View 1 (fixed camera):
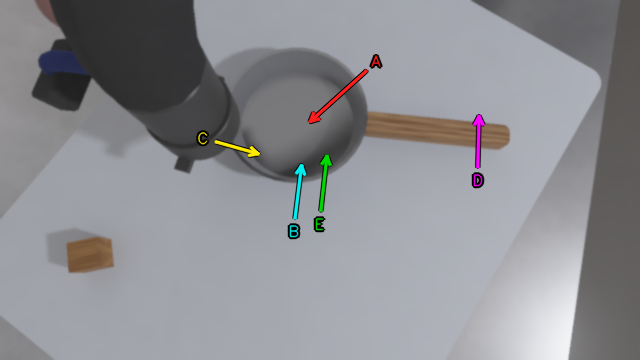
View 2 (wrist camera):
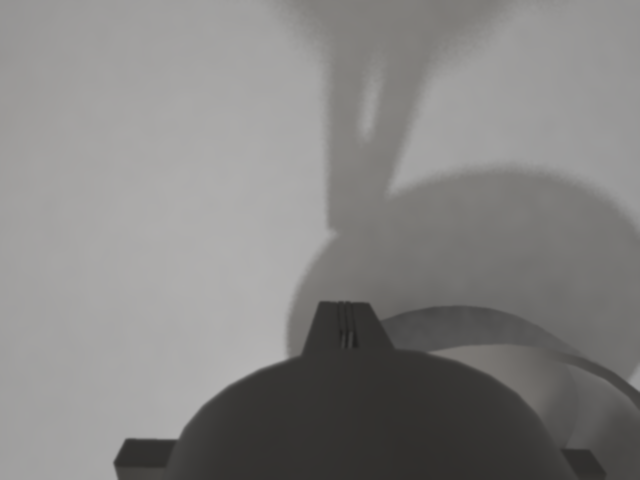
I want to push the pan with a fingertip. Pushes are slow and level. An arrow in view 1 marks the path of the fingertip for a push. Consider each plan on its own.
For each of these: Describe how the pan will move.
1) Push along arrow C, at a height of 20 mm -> It slides, and turns counterclockwise by about 15° (seen from above).
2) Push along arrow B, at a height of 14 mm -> It slides along with almost no turn.
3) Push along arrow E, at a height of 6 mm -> It slides, and turns counterclockwise by about 10° (seen from above).
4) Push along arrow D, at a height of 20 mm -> It slides, and turns counterclockwise by about 15° (seen from above).
